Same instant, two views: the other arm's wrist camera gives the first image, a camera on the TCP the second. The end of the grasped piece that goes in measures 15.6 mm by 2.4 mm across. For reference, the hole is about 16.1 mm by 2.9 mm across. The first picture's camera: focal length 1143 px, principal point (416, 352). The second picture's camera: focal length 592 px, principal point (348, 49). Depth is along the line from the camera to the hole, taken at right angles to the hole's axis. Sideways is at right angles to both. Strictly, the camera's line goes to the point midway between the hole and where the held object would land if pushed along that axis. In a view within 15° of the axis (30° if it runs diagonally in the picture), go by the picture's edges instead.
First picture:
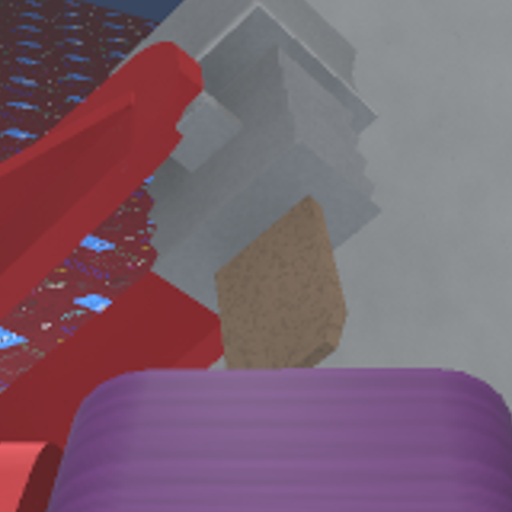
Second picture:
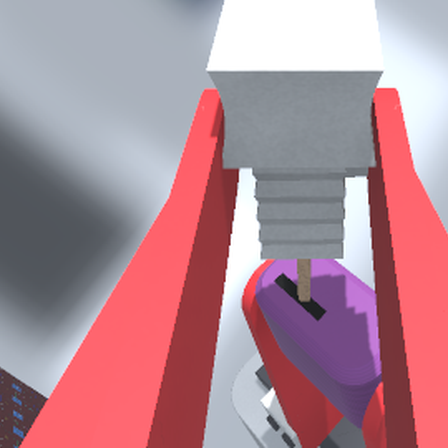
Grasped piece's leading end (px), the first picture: (291, 376)
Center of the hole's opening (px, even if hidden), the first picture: (358, 463)
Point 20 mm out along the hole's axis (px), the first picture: (354, 345)
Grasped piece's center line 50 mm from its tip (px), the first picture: (245, 119)
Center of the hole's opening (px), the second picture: (299, 295)
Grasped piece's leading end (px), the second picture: (305, 276)
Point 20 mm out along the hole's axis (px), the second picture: (277, 243)
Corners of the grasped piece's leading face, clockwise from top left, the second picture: (302, 253), (310, 253), (309, 300), (300, 301)
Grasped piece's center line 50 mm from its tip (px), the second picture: (301, 94)
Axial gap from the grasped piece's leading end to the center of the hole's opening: 13.9 mm
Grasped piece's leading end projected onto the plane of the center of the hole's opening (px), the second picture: (319, 311)
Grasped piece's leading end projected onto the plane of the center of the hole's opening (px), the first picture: (287, 461)

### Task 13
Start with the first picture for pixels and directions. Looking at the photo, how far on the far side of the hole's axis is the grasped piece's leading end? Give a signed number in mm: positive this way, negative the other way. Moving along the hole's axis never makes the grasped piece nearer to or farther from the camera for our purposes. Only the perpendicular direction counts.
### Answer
-0.2

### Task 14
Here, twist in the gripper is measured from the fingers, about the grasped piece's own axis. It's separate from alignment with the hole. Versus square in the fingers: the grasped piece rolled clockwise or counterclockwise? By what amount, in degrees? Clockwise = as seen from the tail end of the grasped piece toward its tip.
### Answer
0 deg

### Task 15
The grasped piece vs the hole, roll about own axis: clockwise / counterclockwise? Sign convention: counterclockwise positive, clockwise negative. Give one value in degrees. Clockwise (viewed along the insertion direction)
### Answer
-43

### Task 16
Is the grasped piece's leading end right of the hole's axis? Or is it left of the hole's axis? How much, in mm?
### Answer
Left, 6.7 mm

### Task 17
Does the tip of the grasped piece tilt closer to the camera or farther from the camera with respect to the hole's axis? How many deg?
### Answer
Farther, 9 deg

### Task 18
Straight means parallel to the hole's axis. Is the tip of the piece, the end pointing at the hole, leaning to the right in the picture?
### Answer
Yes

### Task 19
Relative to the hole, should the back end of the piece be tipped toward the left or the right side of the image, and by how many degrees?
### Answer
Toward the right side, 8 degrees
